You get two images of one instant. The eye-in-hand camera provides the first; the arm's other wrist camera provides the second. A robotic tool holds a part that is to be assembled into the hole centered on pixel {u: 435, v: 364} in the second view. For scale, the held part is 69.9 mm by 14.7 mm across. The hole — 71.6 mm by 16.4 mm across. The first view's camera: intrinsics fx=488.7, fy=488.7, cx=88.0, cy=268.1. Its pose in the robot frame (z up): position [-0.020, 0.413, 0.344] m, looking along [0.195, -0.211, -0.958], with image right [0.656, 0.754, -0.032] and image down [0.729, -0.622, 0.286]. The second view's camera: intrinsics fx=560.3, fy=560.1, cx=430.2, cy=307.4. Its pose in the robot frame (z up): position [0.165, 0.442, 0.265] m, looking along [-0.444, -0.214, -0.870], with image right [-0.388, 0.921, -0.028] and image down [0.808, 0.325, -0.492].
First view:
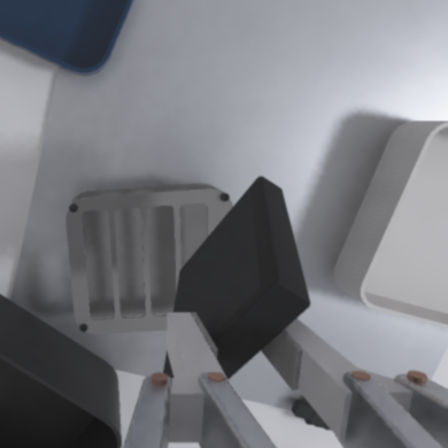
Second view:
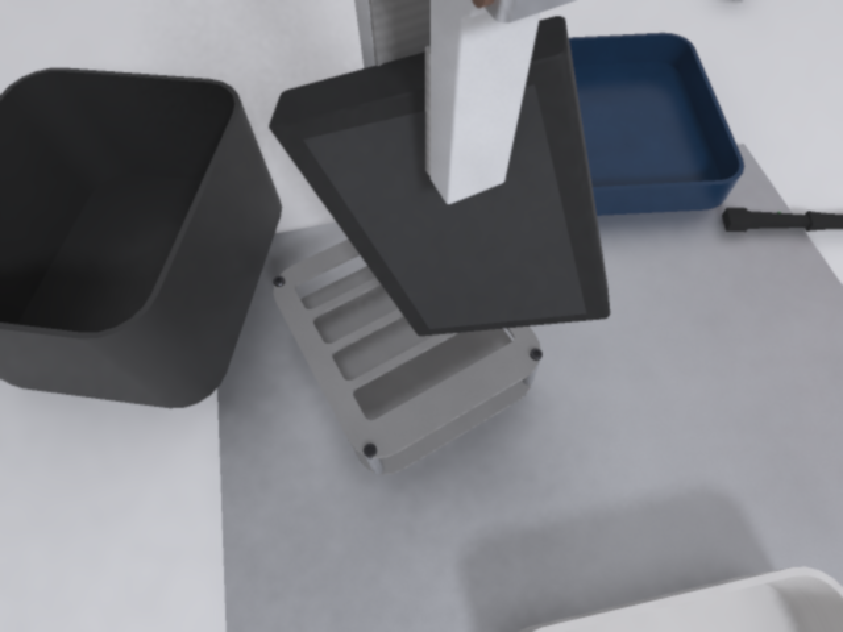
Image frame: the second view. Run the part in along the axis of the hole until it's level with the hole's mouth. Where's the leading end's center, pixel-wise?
[499, 356]
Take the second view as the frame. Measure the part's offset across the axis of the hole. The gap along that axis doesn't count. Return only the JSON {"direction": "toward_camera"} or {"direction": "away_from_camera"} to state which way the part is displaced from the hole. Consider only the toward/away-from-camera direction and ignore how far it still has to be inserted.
{"direction": "away_from_camera"}
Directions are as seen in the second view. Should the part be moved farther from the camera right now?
No
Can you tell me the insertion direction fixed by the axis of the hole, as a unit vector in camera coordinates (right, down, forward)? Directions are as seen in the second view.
[0.03, 0.49, 0.87]
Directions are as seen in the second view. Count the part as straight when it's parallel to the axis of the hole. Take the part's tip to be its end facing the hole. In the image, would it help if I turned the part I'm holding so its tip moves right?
No
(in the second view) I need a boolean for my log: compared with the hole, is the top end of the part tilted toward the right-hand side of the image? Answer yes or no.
no
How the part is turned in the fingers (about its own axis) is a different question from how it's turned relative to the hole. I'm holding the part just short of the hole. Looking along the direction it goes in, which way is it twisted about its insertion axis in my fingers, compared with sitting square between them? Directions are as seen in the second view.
Clockwise
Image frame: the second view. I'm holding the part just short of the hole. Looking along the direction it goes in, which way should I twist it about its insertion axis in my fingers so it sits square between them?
Counterclockwise
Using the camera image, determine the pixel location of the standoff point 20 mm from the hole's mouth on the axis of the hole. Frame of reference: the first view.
[200, 270]
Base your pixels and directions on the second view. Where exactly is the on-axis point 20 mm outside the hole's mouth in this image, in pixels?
[434, 343]
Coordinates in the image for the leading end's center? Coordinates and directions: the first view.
[227, 233]
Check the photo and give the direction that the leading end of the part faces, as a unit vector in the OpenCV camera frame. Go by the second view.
[0.33, 0.53, 0.78]
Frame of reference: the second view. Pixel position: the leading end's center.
[508, 311]
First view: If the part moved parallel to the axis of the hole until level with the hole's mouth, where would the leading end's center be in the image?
[212, 219]
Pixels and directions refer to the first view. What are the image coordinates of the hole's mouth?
[194, 260]
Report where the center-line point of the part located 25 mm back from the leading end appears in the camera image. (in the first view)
[227, 256]
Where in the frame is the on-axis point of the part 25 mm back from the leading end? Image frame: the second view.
[490, 271]
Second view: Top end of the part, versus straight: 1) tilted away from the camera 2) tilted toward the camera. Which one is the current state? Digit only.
1
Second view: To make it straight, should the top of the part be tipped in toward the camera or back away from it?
It should be tipped 3 degrees in toward the camera.
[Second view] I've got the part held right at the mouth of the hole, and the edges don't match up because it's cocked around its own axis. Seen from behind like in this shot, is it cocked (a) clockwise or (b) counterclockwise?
a
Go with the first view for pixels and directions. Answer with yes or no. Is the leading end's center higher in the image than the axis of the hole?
Yes
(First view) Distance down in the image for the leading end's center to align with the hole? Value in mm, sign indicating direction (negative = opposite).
25.8
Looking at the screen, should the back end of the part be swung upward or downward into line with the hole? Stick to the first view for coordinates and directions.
upward
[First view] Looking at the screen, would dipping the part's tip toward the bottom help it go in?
Yes
